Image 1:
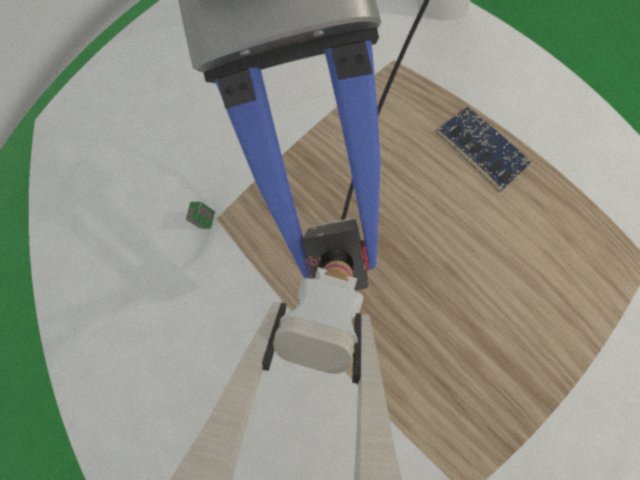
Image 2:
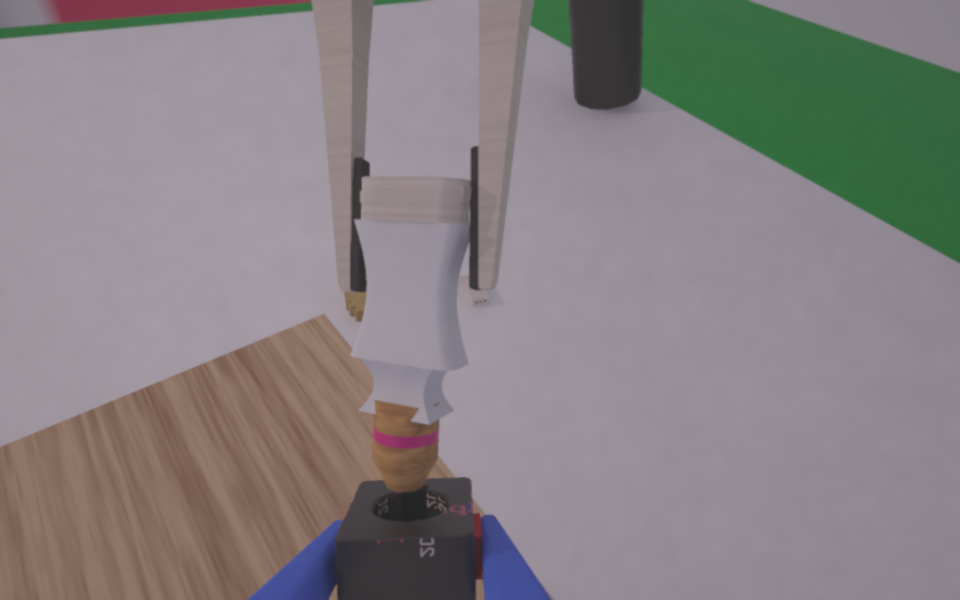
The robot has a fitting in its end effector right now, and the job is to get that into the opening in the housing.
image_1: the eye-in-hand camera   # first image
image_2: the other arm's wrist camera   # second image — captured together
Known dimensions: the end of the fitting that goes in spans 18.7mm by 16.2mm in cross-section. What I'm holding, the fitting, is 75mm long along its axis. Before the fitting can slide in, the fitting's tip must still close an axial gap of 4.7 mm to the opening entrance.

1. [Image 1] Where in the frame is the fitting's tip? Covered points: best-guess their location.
(339, 270)
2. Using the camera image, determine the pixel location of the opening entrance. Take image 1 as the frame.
(336, 264)
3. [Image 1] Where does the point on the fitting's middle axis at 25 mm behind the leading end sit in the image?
(332, 290)
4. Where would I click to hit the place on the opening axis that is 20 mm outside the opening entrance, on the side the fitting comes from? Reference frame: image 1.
(334, 281)
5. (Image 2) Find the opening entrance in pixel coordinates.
(410, 504)
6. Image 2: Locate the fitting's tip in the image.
(404, 484)
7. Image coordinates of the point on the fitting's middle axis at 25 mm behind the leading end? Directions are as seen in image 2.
(408, 386)
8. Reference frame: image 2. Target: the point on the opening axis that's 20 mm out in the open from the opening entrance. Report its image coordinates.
(408, 424)
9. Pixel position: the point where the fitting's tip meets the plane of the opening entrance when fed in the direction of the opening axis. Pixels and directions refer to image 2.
(405, 502)
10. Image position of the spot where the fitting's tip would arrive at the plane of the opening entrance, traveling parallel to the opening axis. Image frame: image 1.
(339, 266)
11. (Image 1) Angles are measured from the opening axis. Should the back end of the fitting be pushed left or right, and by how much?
Right, 5°
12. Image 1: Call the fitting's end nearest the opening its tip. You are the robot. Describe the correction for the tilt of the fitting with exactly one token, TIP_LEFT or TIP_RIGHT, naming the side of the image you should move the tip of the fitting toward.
TIP_LEFT
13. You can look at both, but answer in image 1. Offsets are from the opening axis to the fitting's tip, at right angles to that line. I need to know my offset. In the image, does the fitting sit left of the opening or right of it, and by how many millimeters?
Right of it, 1.8 mm
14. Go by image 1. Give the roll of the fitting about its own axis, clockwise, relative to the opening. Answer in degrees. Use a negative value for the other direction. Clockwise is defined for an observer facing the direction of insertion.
26
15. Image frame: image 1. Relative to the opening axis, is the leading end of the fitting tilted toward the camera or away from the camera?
Away
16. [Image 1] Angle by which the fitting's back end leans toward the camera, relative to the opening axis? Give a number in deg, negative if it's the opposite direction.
2
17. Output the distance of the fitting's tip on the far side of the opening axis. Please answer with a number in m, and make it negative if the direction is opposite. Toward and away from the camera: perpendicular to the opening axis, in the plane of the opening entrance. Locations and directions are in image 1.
0.0008
